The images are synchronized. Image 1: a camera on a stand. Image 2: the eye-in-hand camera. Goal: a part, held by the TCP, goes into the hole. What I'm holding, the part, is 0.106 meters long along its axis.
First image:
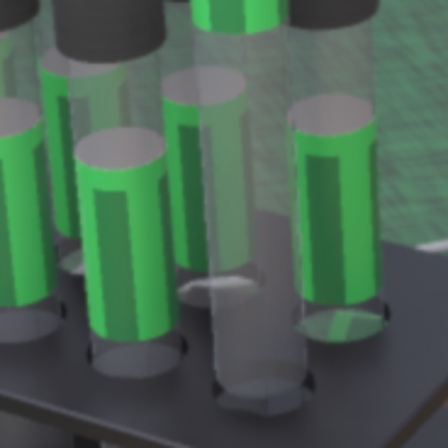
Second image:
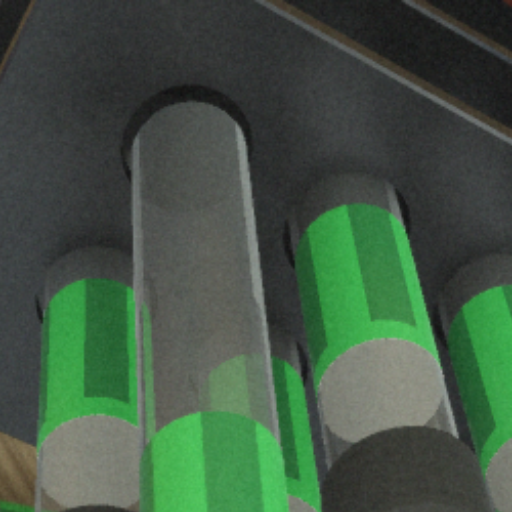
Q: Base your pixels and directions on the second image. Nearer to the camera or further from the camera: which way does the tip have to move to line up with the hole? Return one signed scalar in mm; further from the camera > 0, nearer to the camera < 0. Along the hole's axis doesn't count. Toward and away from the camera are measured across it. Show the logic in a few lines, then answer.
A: The second image: tip at (188, 152), hole at (186, 150)
The first image: tip at (262, 378), hole at (263, 387)
Let g be the gap along the axis, d the offset away from the second image's camera, and s the offset to the right in the second image
s ≈ 0.1 mm
In the second image it looks 0.2 mm out along the axis: 0.44 g + 0.9 d = 0.2
In the first image it looks 1.1 mm out along the axis: 0.84 g + 0.53 d - 0.01 s = 1.1
Solving: g = 1.7 mm, d = -0.6 mm
Answer: 0.6
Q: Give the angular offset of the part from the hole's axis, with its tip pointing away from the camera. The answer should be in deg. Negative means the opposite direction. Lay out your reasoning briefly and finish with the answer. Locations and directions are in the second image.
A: Tip at (188, 152)
50 mm back along its center line: (209, 451)
If it were straight, that would be at (210, 425)
The difference has a component of 26.4 px further from the camera
At about 9.66 px/mm, that's 26.4 / 9.66 = 2.7 mm
Its back end leans asin(2.7 / 50) = 3° that way, so its tip points nearer to the camera
Answer: -3
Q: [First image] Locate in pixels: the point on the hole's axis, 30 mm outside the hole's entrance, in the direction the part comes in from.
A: (251, 190)
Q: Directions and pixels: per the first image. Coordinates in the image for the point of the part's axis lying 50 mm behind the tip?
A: (241, 33)
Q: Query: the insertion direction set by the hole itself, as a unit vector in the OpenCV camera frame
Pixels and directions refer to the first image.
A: [0.05, 0.92, 0.39]
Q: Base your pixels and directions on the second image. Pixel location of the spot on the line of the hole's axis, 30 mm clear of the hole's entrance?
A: (198, 297)
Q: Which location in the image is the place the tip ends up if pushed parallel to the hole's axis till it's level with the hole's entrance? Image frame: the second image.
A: (187, 144)
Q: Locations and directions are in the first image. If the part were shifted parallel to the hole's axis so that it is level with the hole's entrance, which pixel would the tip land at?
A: (262, 389)
